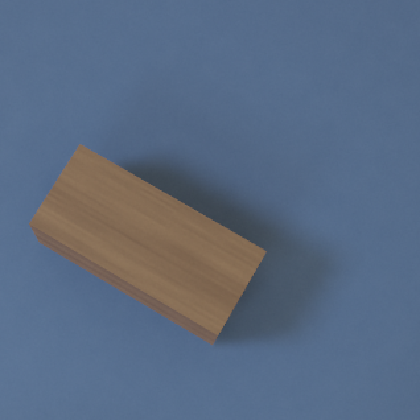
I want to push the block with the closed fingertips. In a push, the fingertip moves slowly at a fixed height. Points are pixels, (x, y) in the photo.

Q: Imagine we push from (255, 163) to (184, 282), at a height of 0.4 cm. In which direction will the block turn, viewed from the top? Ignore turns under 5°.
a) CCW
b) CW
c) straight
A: b
